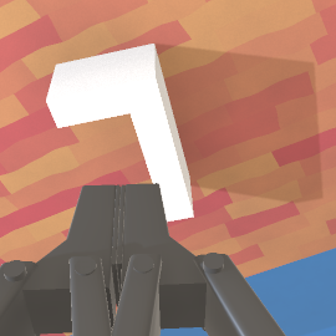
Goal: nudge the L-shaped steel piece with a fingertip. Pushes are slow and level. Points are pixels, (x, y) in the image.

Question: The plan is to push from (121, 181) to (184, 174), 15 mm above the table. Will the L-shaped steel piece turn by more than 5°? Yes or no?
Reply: Yes
